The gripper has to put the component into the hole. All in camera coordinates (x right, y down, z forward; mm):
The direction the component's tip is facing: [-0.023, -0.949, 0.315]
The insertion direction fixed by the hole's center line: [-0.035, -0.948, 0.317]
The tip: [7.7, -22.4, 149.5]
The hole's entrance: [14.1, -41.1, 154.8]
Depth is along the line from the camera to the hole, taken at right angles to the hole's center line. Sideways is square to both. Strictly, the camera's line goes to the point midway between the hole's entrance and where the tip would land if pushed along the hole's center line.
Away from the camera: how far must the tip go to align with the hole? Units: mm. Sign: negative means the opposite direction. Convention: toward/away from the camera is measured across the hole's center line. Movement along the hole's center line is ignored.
-0.2

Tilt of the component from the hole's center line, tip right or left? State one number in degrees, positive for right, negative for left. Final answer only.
1

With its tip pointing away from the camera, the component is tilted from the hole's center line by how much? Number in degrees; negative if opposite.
0

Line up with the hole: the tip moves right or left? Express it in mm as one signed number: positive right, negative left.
7.1
